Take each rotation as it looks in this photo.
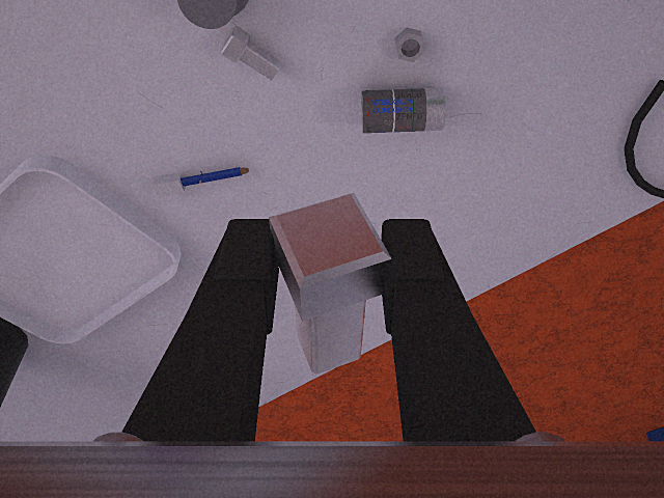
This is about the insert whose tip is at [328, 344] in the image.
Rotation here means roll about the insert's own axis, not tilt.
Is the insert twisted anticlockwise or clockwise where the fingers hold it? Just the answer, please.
anticlockwise
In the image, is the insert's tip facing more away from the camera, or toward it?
away
